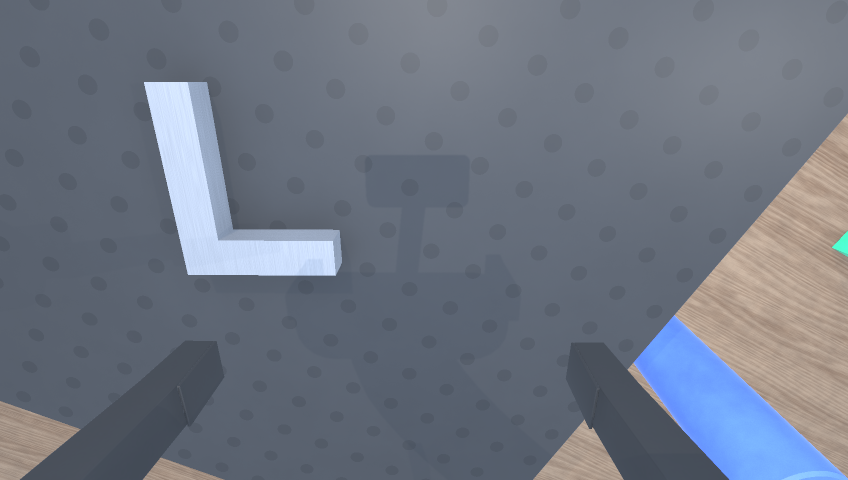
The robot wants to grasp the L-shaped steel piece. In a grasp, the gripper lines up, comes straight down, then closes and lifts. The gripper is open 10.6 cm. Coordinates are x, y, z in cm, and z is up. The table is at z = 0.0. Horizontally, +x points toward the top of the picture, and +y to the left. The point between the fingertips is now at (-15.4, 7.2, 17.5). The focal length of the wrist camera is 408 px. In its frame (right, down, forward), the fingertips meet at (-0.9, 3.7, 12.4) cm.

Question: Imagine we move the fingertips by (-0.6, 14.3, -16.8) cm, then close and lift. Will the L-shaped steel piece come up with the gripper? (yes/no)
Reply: yes

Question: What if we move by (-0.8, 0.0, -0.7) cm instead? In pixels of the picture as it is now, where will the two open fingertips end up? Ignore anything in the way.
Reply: (235, 364) and (558, 366)

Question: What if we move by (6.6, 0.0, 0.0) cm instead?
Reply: (173, 139) and (602, 139)
